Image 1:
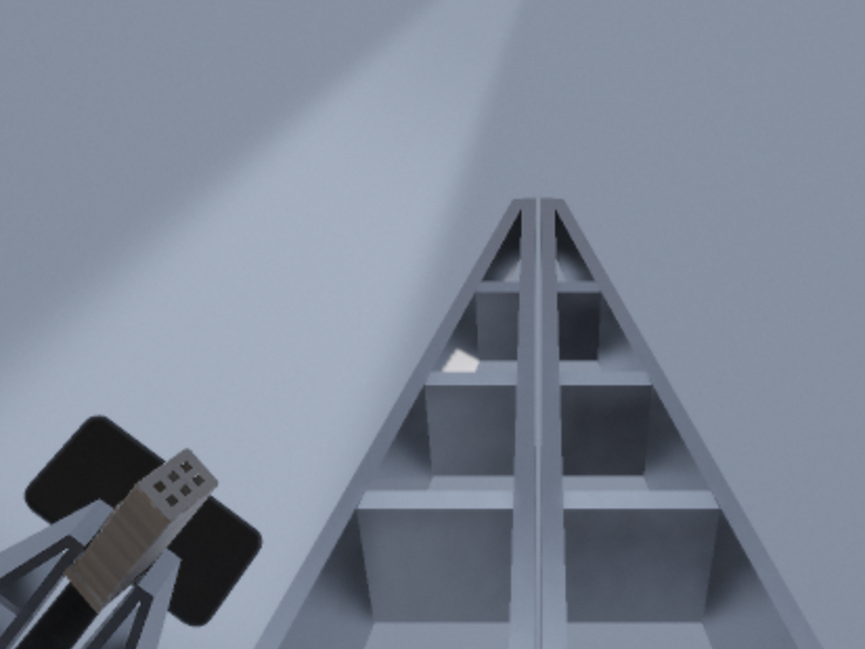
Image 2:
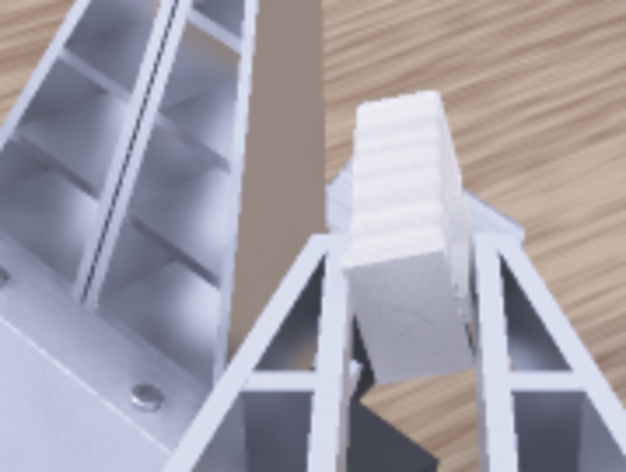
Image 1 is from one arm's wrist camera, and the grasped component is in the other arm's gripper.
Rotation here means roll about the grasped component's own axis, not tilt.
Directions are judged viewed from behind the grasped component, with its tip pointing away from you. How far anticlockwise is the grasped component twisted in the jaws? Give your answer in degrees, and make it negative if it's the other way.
13
